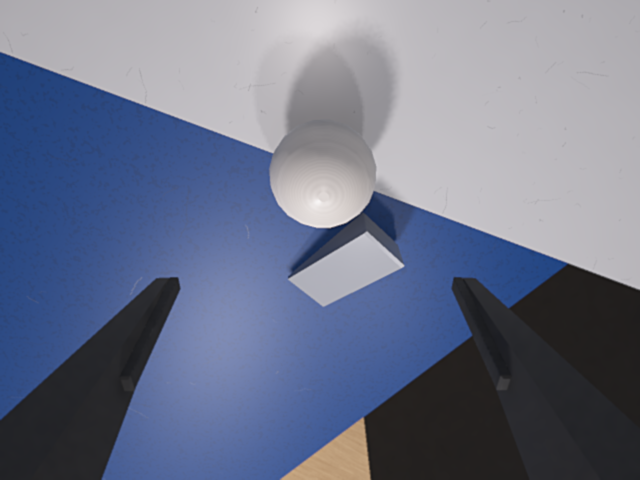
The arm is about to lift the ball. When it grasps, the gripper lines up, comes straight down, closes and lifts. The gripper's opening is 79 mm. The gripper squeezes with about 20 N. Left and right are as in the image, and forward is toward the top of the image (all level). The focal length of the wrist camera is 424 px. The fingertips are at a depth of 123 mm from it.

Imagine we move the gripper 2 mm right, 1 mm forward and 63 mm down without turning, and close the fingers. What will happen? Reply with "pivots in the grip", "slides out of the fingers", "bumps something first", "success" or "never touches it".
slides out of the fingers
